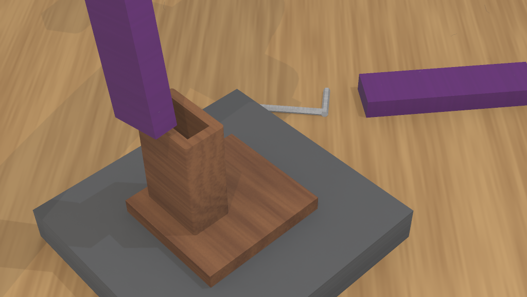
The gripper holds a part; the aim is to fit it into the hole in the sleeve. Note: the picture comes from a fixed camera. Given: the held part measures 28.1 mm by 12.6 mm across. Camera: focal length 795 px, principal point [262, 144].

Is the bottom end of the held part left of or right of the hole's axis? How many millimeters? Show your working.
Tip at [145, 121], hole at [178, 117]
Gap along the axis ≈ 4.0 mm
Pushed straight in, it lands at [146, 127]
Its miss has a component of 33.1 px left
Scale that way ≈ 2.21 px/mm
Offset = 33.1 / 2.21 = 15.0 mm
Final answer: left, 15.0 mm
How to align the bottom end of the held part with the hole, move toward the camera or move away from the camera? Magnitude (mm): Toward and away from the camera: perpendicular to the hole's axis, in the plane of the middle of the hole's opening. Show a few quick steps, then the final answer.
Tip at [145, 121], hole at [178, 117]
Gap along the axis ≈ 4.0 mm
Pushed straight in, it lands at [146, 127]
Its miss has a component of 6.3 px toward the camera
Scale that way ≈ 1.46 px/mm
Offset = 6.3 / 1.46 = 4.3 mm
Final answer: away, 4.3 mm
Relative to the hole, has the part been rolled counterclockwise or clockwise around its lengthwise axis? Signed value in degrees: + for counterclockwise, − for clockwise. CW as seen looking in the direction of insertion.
5
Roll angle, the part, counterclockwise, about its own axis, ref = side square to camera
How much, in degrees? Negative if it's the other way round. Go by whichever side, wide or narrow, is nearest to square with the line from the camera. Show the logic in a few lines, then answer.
Across its tip, its midline runs from [135, 128] to [156, 114]
Square to the camera, that would run from [131, 124] to [159, 118]
So it's rolled about 33° counterclockwise
Final answer: 33
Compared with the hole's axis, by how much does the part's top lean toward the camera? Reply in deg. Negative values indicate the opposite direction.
-6
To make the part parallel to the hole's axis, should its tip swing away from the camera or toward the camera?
away
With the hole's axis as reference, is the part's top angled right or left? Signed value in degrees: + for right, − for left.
-4
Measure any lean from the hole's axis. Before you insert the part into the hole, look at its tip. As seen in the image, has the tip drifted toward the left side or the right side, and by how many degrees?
The right side, 4 degrees
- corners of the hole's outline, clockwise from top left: [148, 109], [170, 96], [209, 126], [187, 139]
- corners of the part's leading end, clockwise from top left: [115, 117], [136, 103], [177, 125], [155, 139]
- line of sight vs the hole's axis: 49°
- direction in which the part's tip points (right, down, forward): [0.09, 0.78, 0.62]
